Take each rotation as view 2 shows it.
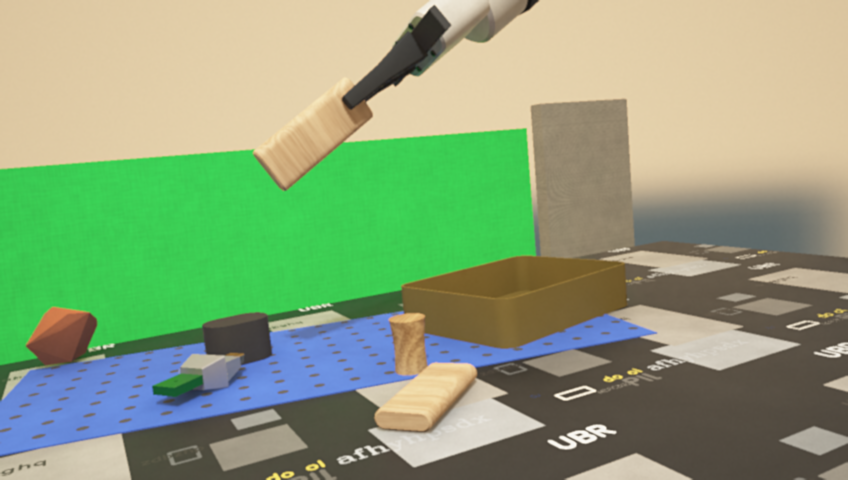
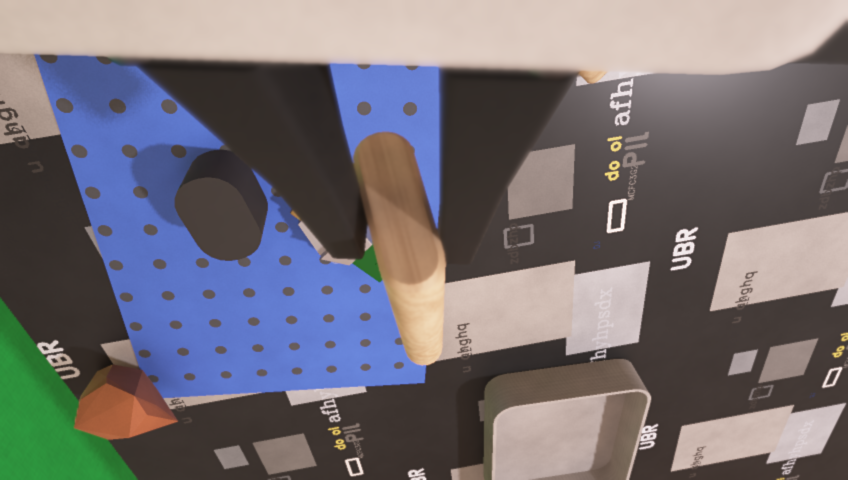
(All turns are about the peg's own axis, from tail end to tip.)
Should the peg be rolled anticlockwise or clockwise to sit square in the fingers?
Clockwise
